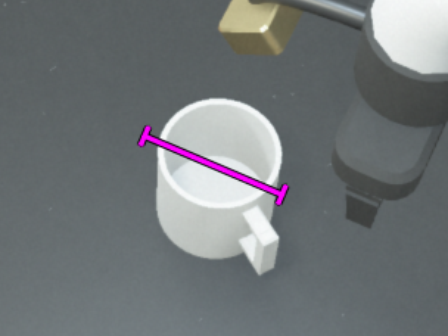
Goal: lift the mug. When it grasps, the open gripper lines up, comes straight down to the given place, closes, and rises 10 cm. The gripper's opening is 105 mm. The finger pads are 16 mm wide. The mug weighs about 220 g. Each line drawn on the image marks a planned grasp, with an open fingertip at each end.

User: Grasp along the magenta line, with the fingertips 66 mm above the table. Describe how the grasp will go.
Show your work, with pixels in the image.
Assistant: Open fingertips: (144, 136) and (281, 194)
Way in: clear.
The fingers overlap it by 17 mm from their tips.
Width at the pads: 83 mm
Once gripped, the pads press on it head-on.
Weight: about 220 g
Center of mass: (220, 190), 6 mm horizontally from the middle of where it's gripped
The pads can hold that.
Answer: It's held firmly, and lifts cleanly.
